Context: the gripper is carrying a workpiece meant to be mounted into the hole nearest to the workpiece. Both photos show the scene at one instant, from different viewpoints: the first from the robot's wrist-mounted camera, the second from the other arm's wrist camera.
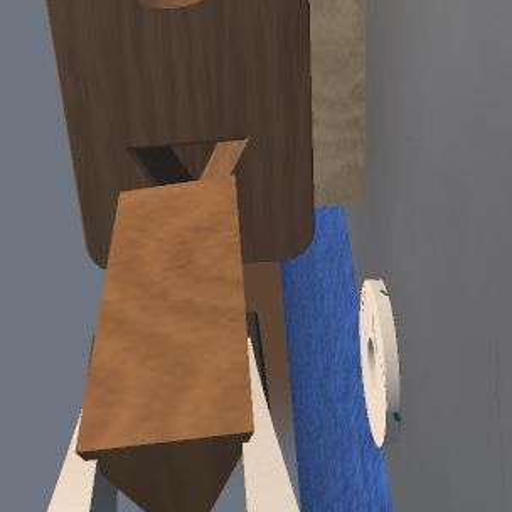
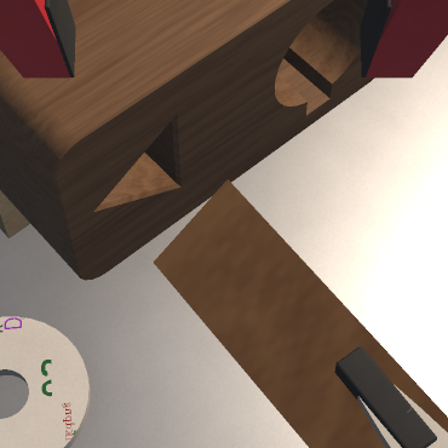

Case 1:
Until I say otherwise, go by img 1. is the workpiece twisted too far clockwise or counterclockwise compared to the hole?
counterclockwise
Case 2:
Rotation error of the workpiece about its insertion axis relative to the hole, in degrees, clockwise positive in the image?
-4
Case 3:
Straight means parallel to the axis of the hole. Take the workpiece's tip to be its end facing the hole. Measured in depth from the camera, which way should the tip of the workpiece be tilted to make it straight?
Away from the camera
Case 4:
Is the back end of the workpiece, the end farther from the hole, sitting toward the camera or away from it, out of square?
Away from it
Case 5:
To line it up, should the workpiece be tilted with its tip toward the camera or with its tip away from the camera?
Tilt it 3° with its tip away from the camera.
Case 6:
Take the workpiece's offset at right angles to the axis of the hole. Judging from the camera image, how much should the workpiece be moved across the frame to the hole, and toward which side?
1.3 mm toward the right
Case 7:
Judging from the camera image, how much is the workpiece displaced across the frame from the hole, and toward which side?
1.3 mm toward the left
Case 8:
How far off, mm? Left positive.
1.3 mm
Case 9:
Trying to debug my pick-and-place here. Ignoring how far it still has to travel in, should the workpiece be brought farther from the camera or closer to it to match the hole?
Closer
